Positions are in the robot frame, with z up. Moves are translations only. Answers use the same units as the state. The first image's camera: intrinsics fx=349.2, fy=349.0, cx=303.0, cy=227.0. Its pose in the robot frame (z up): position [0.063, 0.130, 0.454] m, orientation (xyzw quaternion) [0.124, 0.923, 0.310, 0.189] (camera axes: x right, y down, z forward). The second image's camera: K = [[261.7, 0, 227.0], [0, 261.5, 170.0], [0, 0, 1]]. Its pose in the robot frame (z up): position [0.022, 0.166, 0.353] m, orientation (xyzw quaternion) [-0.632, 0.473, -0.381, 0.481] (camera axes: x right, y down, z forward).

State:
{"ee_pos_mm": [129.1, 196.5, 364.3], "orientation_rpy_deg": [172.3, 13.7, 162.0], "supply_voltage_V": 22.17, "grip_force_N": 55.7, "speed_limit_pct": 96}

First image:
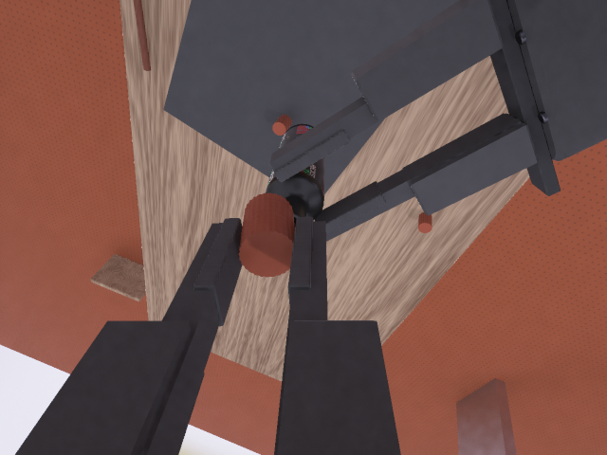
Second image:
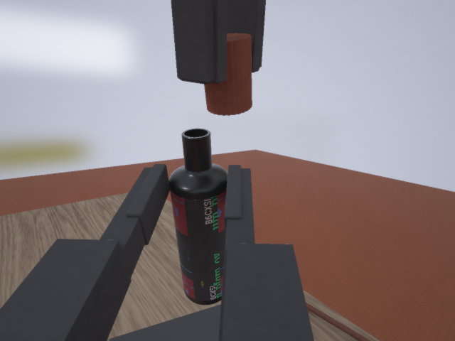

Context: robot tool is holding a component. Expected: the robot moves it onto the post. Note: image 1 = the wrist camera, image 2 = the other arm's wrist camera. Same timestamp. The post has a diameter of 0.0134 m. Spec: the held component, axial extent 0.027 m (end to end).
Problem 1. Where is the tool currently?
[129.1, 196.5, 364.3]
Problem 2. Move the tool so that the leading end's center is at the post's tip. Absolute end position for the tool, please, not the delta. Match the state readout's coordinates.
[130.1, 212.3, 352.0]
